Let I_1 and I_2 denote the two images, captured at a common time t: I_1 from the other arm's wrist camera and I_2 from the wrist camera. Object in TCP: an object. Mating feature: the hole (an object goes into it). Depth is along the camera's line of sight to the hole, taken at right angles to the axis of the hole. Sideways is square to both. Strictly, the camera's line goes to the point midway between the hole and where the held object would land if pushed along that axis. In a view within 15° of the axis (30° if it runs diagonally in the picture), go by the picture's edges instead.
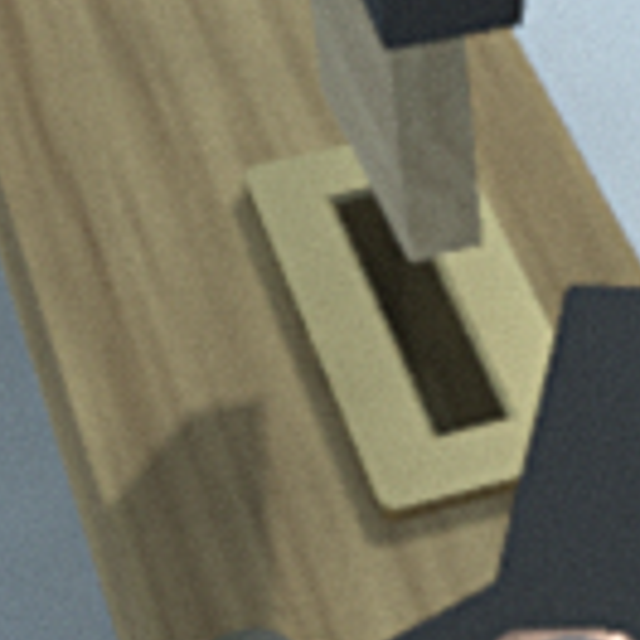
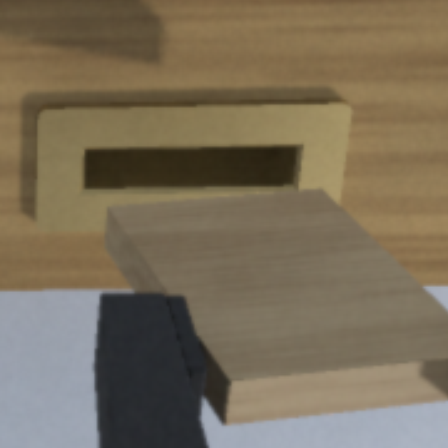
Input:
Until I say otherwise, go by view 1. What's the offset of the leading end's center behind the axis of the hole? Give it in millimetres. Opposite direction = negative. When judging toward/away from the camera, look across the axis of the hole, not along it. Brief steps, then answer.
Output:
View 1: leading end at [398, 165], hole at [417, 302]
View 2: leading end at [212, 216], hole at [189, 169]
Let g be the gap along the axis, d the offset away from view 1's camera, and s the offset to the right in view 1
s ≈ -1.5 mm
In view 1 it looks 11.9 mm out along the axis: 0.71 g + 0.71 d = 11.9
In view 2 it looks 0.7 mm across the axis (right is positive): 0.78 d - 0.62 s = 0.7
Solving: g = 17.1 mm, d = -0.3 mm
So: -0.3
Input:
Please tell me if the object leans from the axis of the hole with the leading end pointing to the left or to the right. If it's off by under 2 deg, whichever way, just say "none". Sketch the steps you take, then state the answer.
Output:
Leading end at [398, 165]
10 mm back along its center line: [388, 65]
If it were straight, that would be at [396, 77]
The difference has a component of 8.3 px to the left
At about 11.84 px/mm, that's 8.3 / 11.84 = 0.7 mm
Its back end leans asin(0.7 / 10) = 4° that way, so its leading end points to the right
So: Right
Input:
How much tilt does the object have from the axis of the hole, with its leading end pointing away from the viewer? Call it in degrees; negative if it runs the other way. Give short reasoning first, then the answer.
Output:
Leading end at [398, 165]
10 mm back along its center line: [388, 65]
If it were straight, that would be at [396, 77]
The difference has a component of 14.8 px away from the viewer
At about 7.63 px/mm, that's 14.8 / 7.63 = 1.9 mm
Its back end leans asin(1.9 / 10) = 11° that way, so its leading end points toward the viewer
So: -11
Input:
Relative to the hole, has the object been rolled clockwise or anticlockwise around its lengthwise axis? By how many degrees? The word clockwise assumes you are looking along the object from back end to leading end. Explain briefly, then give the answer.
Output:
Across its leading end, its midline runs from [363, 173] to [432, 158]
Matched to the hole, that would run from [364, 173] to [432, 157]
So it's rolled about 2° clockwise
So: Clockwise, 2 deg
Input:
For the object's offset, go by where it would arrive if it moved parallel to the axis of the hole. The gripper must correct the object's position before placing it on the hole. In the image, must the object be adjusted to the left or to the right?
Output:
To the right
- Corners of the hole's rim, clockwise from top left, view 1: [332, 199], [400, 184], [509, 413], [436, 432]
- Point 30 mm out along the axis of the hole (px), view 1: [413, 48]
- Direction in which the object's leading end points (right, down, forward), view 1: [0.05, 0.87, 0.48]
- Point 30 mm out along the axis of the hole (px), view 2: [229, 275]
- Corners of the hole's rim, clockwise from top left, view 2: [84, 151], [298, 147], [294, 187], [83, 191]
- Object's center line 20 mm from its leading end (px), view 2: [275, 290]
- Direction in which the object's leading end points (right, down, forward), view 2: [-0.17, -0.44, 0.88]
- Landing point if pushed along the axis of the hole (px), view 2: [191, 160]
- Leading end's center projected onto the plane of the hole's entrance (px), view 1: [401, 304]
